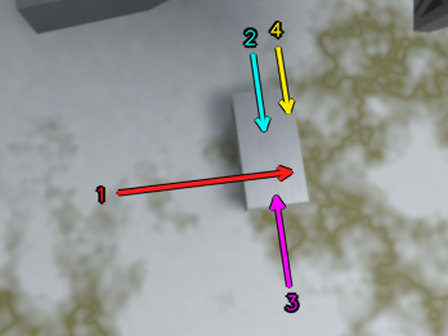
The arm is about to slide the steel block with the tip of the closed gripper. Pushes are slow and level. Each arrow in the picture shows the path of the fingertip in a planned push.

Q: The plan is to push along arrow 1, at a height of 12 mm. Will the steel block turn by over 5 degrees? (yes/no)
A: yes
